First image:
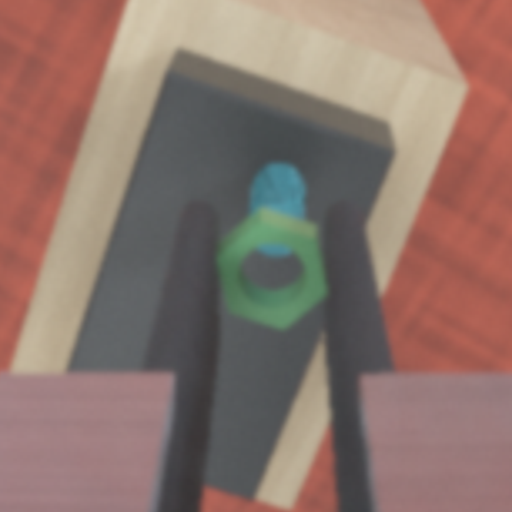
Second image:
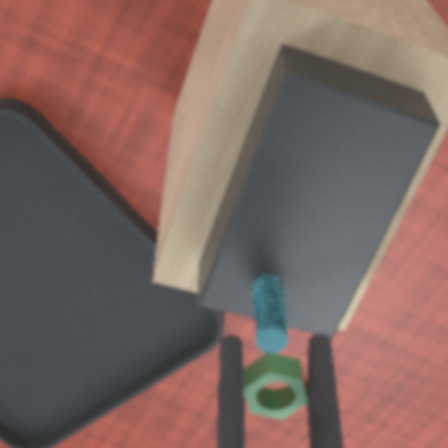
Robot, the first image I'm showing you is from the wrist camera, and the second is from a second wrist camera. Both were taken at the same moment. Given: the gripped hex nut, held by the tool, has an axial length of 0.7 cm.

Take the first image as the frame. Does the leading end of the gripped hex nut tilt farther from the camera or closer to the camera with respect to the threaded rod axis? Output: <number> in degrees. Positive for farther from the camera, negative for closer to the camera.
2
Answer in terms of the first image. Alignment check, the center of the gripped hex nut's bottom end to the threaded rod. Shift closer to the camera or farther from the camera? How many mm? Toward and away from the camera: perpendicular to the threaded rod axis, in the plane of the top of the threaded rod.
0.1 mm closer
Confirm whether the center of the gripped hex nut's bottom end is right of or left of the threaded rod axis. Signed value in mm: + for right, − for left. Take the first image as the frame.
0.0
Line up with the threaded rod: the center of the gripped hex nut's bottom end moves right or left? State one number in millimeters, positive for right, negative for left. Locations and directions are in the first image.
0.0
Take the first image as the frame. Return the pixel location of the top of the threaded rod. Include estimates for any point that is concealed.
(275, 230)
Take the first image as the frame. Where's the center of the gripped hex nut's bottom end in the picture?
(273, 259)
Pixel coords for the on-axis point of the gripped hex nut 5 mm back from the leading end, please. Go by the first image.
(272, 271)
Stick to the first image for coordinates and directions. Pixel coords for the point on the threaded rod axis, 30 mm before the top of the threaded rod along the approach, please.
(269, 311)
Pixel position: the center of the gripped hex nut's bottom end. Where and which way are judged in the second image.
(274, 374)
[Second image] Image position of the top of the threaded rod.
(272, 341)
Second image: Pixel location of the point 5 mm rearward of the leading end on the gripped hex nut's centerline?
(275, 390)
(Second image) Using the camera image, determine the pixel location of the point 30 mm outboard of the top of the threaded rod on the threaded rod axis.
(278, 435)
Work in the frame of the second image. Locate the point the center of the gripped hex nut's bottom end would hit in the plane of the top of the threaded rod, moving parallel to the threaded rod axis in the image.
(272, 341)
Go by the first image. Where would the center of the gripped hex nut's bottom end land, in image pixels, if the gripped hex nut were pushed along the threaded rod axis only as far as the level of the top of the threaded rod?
(275, 231)
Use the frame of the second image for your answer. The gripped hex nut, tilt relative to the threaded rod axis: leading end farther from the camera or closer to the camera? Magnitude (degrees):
2° closer
